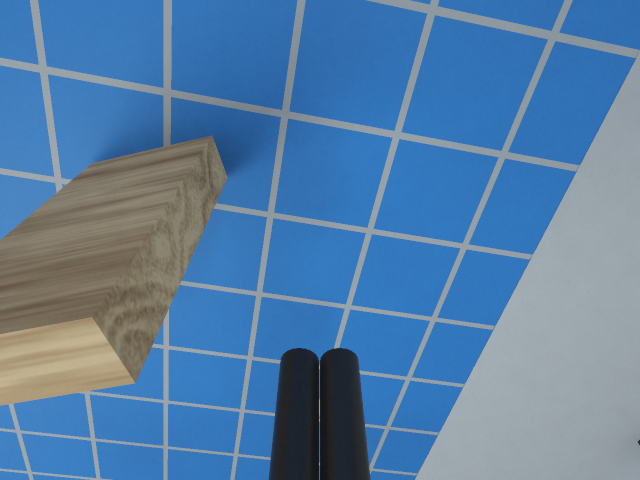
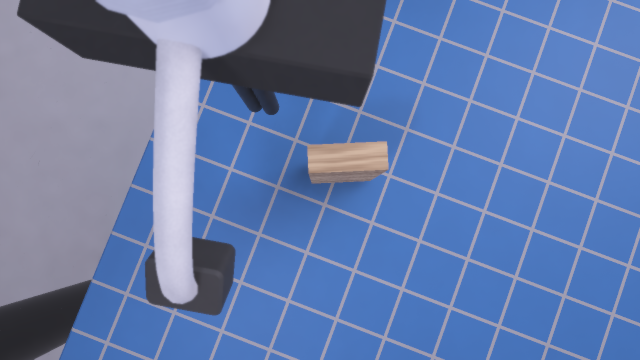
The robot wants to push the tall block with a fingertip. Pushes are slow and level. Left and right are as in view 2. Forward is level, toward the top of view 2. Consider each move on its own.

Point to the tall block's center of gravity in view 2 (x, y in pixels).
(343, 165)

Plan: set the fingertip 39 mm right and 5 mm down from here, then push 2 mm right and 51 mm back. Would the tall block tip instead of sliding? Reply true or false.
true

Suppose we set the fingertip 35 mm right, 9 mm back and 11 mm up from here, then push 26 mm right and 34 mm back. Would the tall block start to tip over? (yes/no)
yes

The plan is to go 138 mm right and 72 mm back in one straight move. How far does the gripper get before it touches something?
About 55 mm
